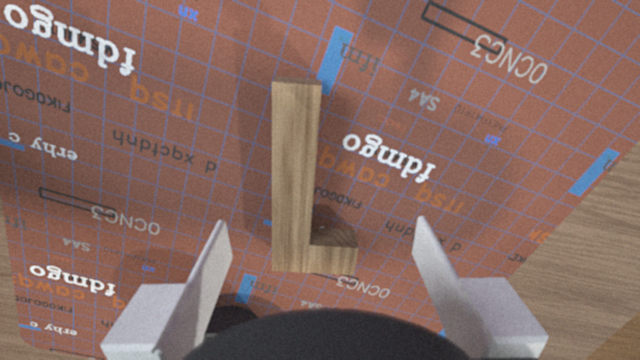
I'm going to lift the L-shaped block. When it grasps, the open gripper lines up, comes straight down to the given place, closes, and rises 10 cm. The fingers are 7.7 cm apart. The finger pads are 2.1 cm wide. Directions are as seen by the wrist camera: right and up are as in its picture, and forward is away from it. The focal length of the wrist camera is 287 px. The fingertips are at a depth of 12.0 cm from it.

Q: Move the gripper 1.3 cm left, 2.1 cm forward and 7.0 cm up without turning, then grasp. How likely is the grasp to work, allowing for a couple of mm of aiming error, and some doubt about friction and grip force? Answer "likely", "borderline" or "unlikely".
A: likely

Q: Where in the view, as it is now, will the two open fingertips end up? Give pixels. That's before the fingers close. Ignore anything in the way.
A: [215, 87] and [372, 83]

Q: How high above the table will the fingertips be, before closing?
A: 1.1 cm
